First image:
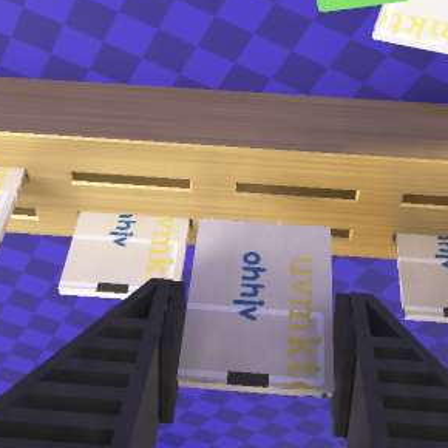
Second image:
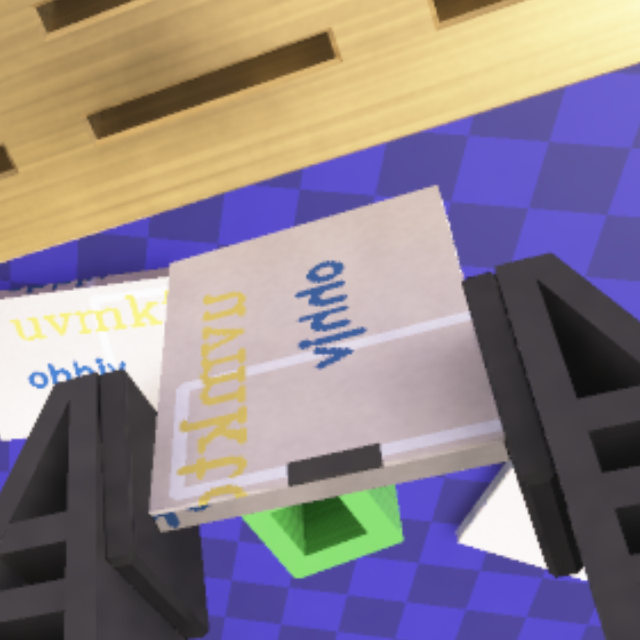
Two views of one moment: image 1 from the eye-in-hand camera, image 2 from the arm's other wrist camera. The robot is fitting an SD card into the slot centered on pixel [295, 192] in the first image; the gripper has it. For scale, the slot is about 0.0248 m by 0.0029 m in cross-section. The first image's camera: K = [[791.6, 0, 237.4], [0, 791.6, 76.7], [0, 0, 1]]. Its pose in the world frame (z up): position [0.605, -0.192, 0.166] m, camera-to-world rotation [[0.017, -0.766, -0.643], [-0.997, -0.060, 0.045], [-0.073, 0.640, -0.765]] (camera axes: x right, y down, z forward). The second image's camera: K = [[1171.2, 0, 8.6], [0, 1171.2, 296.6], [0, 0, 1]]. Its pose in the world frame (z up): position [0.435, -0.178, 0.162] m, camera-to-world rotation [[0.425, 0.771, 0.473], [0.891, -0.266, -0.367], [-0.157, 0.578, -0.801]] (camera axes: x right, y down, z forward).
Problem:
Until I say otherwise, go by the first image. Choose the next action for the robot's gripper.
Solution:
Shift the SD card 6 mm right and 9 mm away from the camera. Then slide it straight in.
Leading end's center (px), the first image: (264, 225)
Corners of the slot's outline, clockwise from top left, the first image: (235, 184), (356, 192), (355, 201), (235, 193)
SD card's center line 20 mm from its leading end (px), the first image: (259, 320)
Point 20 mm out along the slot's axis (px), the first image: (293, 273)
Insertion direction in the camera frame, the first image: [0.07, -0.64, 0.76]
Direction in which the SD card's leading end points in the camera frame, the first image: [0.07, -0.64, 0.76]
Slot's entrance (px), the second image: (206, 90)
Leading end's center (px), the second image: (301, 234)
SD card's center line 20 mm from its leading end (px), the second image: (313, 376)
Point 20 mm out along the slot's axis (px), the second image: (201, 193)
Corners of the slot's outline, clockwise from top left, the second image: (85, 118), (327, 33), (336, 60), (96, 142)
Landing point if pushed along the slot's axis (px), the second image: (294, 146)
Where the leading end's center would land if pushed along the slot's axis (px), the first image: (268, 161)
